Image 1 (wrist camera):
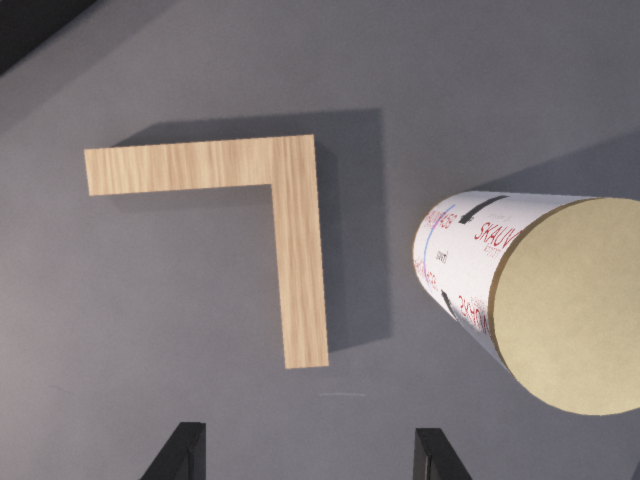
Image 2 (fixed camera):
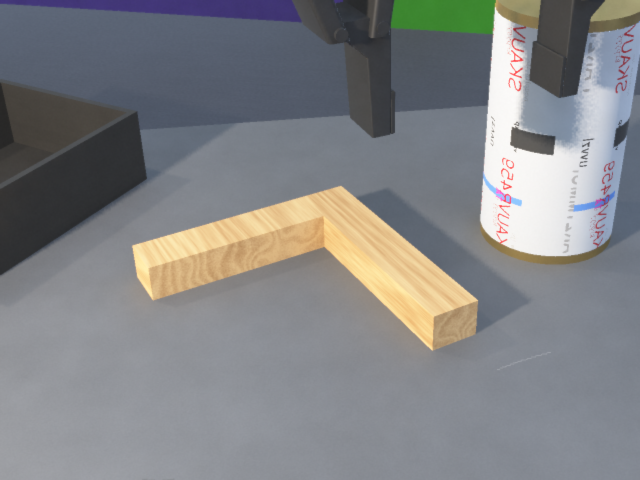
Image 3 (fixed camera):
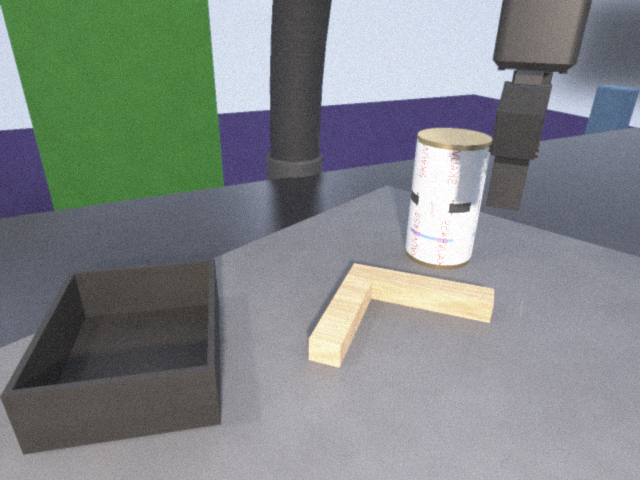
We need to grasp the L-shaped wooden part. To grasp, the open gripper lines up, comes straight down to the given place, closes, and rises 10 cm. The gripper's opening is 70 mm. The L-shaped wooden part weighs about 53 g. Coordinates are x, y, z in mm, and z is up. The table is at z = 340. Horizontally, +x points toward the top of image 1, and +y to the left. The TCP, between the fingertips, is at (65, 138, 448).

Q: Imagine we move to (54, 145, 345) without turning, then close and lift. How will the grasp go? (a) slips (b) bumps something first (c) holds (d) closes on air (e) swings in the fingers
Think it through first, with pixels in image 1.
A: Open fingertips: (237, 364) and (362, 368)
Their height above the table: 5 mm
Way in: clear.
The fingers overlap it by 13 mm from their tips.
Width at the pads: 22 mm
Once gripped, the pads press on it head-on.
Weight: about 53 g
Center of mass: (250, 216), 84 mm horizontally from the middle of where it's gripped
The pads can hold that.
Answer: c

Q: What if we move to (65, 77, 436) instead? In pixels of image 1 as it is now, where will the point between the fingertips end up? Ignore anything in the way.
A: (478, 433)

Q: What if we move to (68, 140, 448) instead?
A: (305, 443)
